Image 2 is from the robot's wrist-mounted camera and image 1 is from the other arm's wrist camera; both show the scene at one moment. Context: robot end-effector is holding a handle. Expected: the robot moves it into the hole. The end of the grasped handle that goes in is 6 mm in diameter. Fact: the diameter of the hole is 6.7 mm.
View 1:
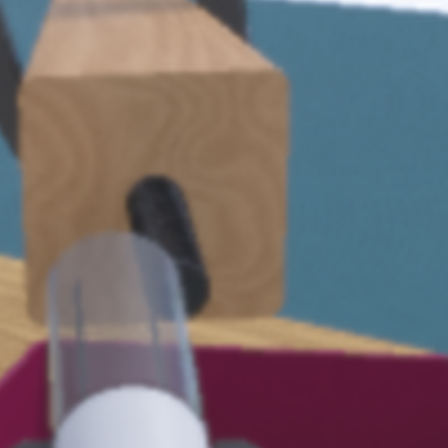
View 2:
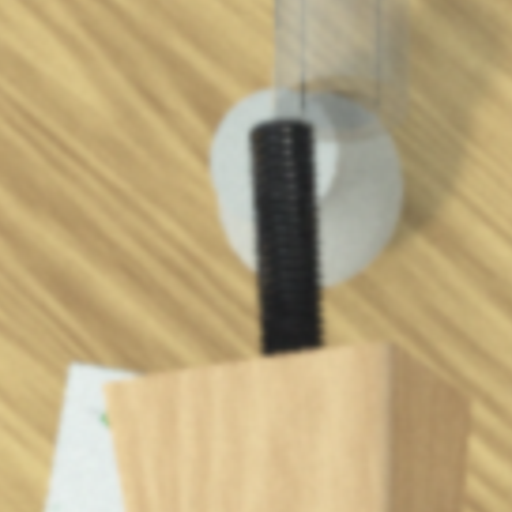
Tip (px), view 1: [178, 292]
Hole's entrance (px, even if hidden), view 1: [113, 291]
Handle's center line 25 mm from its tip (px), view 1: [153, 193]
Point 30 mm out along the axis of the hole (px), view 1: [97, 142]
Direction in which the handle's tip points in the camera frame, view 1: [0.08, 0.44, -0.89]
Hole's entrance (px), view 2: [341, 110]
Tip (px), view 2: [281, 130]
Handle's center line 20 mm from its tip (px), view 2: [293, 362]
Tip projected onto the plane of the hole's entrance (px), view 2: [281, 125]
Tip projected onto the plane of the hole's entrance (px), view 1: [178, 295]
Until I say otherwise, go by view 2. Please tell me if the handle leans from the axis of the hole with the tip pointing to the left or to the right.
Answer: Left
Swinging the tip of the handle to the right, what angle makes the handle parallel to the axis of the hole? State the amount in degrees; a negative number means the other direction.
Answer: 3.2
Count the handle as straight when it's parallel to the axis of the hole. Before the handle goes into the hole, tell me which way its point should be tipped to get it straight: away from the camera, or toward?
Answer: Away
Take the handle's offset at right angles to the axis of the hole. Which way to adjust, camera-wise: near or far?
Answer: Near.
